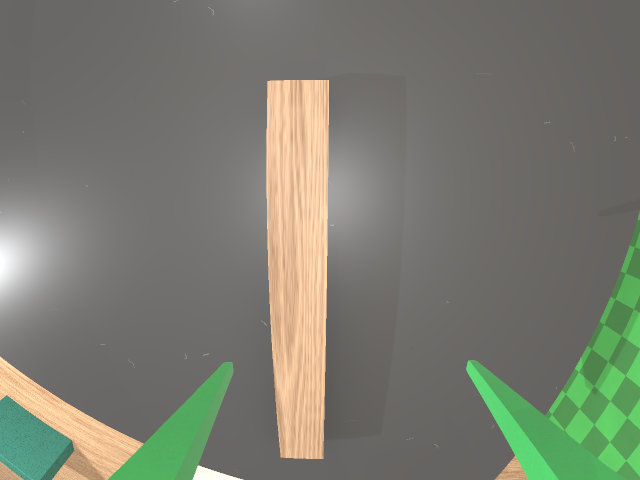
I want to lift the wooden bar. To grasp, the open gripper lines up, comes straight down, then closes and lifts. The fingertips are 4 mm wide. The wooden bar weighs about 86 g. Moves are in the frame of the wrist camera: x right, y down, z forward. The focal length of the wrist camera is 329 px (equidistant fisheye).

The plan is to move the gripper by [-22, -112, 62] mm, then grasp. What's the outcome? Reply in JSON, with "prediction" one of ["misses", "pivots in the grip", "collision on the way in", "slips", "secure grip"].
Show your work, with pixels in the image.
Open fingertips: [226, 104] and [372, 102]
Their height above the table: 12 mm
Way in: clear.
The fingers overlap it by 7 mm from their tips.
Width at the pads: 30 mm
Once gripped, the pads press on it head-on.
Weight: about 86 g
Center of mass: [299, 304], 110 mm horizontally from the middle of where it's gripped
The pads can hold that.
Answer: {"prediction": "secure grip"}
